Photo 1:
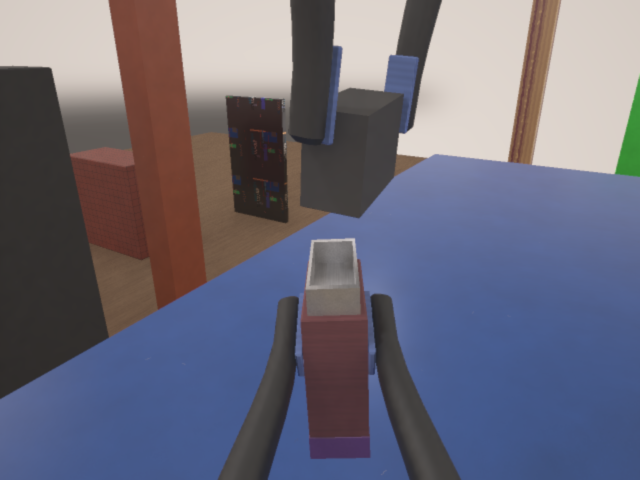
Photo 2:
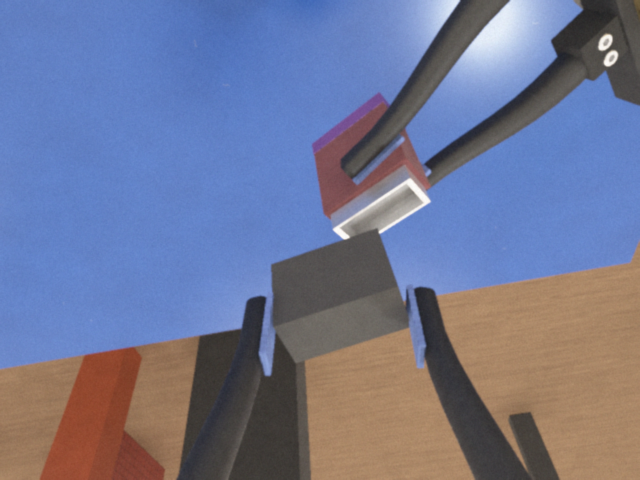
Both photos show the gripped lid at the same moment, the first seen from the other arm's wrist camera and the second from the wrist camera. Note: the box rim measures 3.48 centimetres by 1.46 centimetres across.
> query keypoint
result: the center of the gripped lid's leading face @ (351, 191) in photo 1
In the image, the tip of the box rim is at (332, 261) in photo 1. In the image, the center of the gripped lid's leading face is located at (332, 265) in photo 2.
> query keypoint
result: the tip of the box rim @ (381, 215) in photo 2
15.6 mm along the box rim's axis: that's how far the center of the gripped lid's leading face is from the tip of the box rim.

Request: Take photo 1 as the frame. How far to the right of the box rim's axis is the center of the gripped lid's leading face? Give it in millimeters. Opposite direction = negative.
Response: 6.5
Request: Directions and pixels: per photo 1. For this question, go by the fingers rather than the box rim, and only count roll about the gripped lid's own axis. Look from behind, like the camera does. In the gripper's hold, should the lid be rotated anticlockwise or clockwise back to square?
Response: It should be rotated clockwise by 14.4 degrees.
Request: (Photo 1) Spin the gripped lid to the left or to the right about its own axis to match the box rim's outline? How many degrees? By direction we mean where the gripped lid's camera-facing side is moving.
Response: Right, 21.1°
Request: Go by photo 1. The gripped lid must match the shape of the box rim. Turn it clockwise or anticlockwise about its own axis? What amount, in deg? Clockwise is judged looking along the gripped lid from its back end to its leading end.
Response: Anticlockwise, 21.1°
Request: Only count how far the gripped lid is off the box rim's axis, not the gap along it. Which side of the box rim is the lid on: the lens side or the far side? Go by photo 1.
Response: the far side
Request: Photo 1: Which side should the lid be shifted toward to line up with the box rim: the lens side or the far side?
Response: the lens side
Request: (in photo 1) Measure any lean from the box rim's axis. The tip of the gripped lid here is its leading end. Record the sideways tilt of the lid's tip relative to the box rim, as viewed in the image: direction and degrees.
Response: Left, 5.4°
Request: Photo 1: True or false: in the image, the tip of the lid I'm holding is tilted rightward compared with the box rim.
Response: False
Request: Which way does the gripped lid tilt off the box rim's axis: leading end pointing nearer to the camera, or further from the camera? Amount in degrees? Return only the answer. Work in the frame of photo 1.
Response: Further, 5.0°
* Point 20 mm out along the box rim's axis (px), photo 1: (330, 197)
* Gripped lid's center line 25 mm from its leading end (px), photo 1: (356, 115)
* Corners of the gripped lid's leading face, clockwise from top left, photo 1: (300, 206), (344, 169), (393, 178), (359, 219)
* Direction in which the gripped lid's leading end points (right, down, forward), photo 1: [-0.04, 0.89, 0.46]
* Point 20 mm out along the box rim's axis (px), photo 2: (392, 254)
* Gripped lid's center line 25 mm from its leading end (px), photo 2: (342, 316)
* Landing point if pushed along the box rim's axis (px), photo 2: (327, 235)
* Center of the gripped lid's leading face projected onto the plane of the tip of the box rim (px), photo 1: (352, 234)
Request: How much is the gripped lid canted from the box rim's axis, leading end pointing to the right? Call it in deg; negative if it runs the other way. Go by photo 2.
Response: -2.0
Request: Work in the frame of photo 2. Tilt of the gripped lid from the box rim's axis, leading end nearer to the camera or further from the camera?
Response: Further
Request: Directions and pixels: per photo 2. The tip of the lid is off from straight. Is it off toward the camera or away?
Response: away
